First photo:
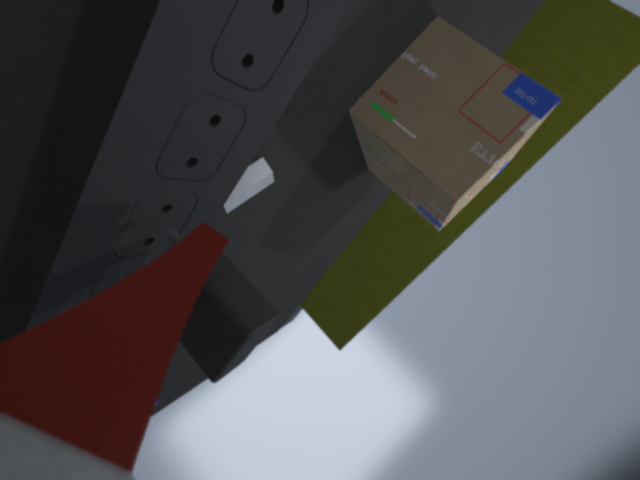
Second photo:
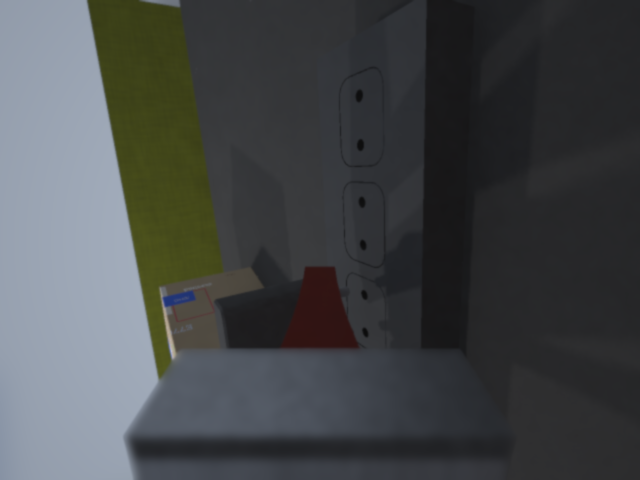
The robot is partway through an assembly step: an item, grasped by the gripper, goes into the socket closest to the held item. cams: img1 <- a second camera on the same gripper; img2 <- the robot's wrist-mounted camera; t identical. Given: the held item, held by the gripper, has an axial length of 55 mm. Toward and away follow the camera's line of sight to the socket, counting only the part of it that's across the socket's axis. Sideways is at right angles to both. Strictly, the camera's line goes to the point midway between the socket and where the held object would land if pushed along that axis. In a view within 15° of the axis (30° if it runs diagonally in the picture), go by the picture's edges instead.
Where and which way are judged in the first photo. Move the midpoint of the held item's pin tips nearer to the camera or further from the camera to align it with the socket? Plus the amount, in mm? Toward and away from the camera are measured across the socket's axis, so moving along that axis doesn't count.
nearer, 2 mm
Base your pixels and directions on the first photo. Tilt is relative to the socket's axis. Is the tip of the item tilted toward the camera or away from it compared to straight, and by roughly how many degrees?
Toward the camera, 2°
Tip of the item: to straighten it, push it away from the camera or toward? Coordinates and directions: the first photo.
Away
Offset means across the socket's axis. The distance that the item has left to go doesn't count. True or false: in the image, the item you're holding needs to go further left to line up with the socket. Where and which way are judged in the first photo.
False
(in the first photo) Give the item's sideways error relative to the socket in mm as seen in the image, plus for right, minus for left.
-5 mm
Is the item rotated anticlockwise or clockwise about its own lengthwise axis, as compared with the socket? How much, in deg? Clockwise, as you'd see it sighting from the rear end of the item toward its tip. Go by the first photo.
anticlockwise, 6 degrees
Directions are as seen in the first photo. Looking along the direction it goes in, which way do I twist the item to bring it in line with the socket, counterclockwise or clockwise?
Twist it 6° clockwise.
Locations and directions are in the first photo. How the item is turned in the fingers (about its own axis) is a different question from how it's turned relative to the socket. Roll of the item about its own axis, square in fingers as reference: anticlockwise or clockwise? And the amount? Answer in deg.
anticlockwise, 12 degrees
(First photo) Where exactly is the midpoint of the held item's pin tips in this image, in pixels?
(161, 249)
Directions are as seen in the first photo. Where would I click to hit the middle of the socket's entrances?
(157, 225)
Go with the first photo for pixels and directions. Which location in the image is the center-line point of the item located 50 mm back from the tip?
(238, 339)
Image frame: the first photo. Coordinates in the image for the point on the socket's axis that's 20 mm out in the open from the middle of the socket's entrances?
(183, 258)
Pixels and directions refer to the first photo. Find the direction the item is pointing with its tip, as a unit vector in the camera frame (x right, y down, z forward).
[-0.69, -0.68, 0.23]
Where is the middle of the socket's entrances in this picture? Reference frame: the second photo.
(364, 313)
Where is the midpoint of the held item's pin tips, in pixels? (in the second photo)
(349, 311)
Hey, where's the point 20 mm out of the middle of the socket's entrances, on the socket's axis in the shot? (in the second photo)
(328, 326)
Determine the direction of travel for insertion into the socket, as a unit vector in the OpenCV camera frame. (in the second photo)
[0.86, -0.16, 0.48]
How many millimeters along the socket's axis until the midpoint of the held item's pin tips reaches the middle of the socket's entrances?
10 mm
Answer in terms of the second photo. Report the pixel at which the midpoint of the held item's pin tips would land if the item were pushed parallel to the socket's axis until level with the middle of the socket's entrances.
(366, 305)
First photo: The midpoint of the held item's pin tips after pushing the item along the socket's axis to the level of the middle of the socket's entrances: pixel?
(149, 233)
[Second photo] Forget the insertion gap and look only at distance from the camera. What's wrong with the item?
Too close to the camera.
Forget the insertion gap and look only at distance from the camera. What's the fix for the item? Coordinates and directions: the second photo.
Move it away from the camera.
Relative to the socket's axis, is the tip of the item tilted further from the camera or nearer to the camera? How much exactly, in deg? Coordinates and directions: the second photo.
nearer, 3 degrees
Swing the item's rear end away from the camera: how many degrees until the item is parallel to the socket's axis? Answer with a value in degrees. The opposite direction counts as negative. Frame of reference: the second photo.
-3
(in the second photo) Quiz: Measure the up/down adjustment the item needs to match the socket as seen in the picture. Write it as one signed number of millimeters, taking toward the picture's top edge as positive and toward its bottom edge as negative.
-3 mm
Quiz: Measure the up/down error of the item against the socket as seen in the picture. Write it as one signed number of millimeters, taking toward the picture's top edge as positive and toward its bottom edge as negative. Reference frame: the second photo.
+3 mm
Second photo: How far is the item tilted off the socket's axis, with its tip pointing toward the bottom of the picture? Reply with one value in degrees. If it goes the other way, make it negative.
1
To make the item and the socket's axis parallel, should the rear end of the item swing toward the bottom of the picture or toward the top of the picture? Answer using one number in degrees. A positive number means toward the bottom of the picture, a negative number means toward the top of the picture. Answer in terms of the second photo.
1
